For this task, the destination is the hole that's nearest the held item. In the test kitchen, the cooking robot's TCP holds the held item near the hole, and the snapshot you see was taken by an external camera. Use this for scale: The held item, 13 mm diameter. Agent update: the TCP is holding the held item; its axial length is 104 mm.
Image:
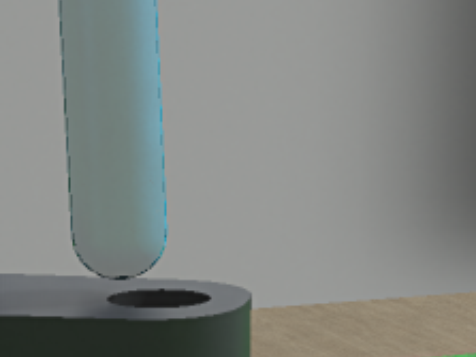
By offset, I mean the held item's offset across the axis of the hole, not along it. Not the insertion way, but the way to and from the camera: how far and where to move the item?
3 mm closer to the camera

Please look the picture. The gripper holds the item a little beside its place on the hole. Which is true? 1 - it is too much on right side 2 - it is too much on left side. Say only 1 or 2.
2

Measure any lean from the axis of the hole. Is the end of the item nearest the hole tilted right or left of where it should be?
right

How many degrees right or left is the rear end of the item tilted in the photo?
3° left.
